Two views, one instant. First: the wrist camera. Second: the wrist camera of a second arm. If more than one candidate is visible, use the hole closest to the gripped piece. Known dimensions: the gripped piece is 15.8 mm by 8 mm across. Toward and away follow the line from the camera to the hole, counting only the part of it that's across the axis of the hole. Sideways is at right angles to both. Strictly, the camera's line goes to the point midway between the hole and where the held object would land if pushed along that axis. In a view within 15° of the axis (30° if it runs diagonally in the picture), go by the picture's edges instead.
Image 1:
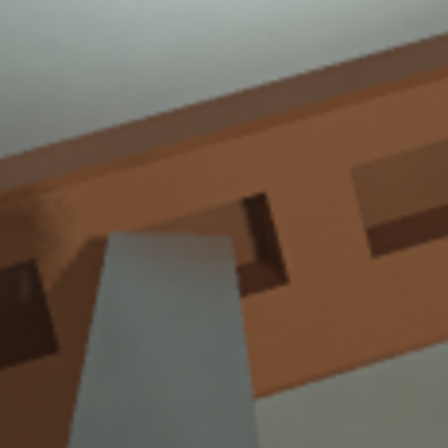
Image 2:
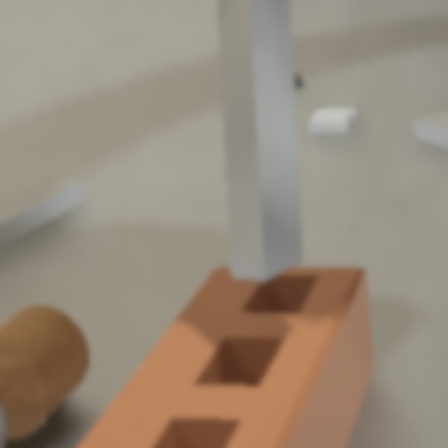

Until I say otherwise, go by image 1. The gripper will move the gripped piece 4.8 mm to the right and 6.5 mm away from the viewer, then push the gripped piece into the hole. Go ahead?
No. Tilt the gripped piece's rear end 6° to the right, pivoting on its tip. Turn it 16° anticlockwise, as seen from its rear end. Then make that move, and push it straight in.
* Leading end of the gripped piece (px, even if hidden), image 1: (169, 262)
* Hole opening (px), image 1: (206, 258)
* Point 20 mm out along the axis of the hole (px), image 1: (224, 301)
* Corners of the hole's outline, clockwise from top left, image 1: (121, 233), (266, 191), (290, 283), (145, 326)
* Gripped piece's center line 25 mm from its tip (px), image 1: (167, 328)
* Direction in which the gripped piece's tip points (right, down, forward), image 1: [-0.01, -0.01, 1.00]
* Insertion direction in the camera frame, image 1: [-0.11, 0.00, 0.99]
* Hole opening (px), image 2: (241, 360)
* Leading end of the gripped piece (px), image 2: (268, 271)
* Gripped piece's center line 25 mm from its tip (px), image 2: (262, 152)
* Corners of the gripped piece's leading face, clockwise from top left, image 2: (236, 279), (272, 260), (299, 263), (263, 282)
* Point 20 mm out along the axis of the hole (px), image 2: (232, 269)
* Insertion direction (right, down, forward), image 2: [0.08, 0.99, 0.14]
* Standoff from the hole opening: 17.2 mm
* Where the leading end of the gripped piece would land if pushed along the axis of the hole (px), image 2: (275, 349)
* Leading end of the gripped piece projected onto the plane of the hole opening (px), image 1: (158, 229)
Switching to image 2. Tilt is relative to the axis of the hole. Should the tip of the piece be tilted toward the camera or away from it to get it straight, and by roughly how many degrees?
Away from the camera, 5°
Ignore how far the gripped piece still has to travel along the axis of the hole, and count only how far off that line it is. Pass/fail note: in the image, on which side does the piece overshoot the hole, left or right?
Right
